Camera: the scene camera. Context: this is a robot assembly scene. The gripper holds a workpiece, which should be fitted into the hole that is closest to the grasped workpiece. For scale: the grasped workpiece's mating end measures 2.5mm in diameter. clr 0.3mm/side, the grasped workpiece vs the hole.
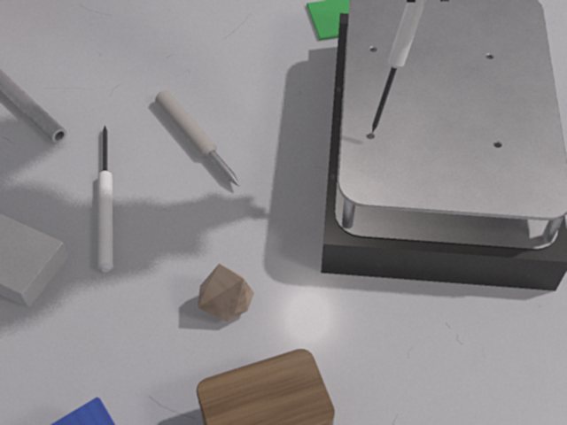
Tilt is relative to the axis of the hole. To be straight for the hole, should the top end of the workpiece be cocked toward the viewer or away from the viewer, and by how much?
Toward the viewer, 20.5°
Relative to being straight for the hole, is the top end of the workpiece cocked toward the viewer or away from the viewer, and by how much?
Away from the viewer, 20.5°
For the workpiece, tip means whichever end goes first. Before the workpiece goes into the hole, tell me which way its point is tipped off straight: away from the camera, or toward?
Toward
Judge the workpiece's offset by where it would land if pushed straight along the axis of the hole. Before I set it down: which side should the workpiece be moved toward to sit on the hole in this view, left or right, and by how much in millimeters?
Left, 1 millimeter
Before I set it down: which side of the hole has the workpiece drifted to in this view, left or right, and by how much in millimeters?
Right, 1 millimeter
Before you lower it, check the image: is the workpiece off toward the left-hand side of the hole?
No
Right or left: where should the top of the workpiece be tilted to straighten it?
left
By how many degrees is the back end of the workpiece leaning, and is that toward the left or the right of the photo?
9.7°, toward the right.
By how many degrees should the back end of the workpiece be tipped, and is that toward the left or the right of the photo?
9.7°, toward the left.
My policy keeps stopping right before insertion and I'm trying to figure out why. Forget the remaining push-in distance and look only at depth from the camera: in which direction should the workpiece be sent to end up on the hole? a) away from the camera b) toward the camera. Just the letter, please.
a
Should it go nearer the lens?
No
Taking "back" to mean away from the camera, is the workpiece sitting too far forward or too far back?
too far forward
